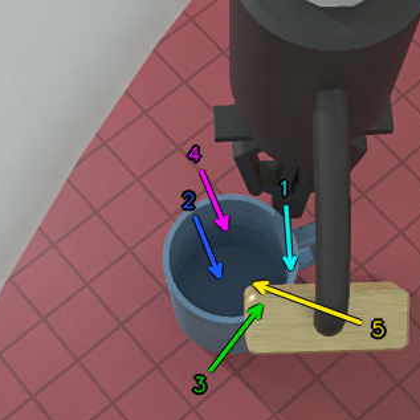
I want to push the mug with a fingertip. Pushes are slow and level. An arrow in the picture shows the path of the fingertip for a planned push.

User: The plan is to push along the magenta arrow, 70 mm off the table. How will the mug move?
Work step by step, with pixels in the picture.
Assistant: The push goes from (201, 171) to (225, 228).
In the picture, it goes mostly down.
The center of mass is at (238, 279). Projected to the push's height, it's at (239, 261).
The push's line passes through the center of mass.
Pushing down, through the center of mass, slides it with almost no turn.
Answer: It slides along with almost no turn.
